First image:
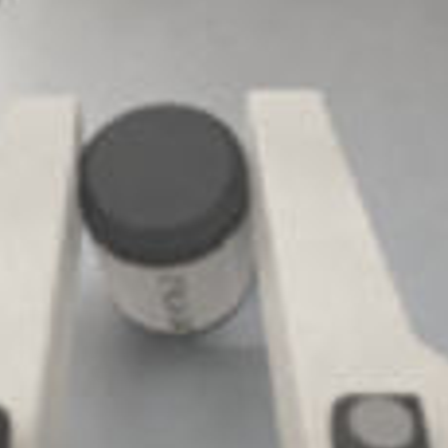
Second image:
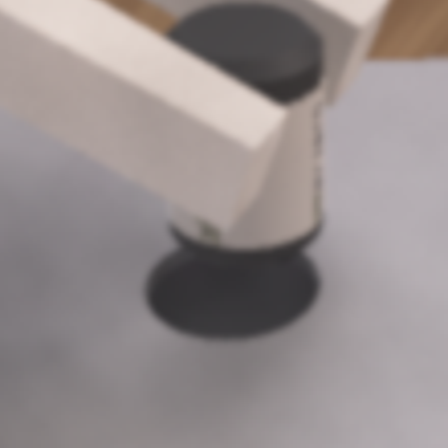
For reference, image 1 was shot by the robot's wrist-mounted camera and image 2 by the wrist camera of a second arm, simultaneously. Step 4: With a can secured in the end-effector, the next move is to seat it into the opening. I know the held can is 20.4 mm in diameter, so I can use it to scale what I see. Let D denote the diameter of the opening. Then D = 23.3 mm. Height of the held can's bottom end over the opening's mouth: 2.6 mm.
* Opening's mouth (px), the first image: (230, 271)
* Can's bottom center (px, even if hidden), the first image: (181, 275)
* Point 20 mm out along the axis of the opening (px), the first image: (239, 202)
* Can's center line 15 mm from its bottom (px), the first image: (170, 223)
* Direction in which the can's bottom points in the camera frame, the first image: [0.10, 0.53, 0.84]
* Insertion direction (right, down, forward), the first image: [0.00, 0.53, 0.85]
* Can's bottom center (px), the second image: (246, 236)
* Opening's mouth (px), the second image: (232, 285)
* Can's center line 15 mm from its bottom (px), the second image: (243, 132)
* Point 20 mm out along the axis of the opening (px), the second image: (221, 153)
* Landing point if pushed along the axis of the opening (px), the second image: (247, 252)
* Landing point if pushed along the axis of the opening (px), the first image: (181, 282)
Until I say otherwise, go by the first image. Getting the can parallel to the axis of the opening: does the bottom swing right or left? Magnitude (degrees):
5° left
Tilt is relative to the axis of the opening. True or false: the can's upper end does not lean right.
true
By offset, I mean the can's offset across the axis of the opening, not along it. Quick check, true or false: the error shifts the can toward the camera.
True
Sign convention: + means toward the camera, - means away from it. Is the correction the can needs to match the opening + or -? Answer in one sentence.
The correction is -.
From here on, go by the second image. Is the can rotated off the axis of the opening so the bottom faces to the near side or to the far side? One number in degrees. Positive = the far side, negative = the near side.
-4
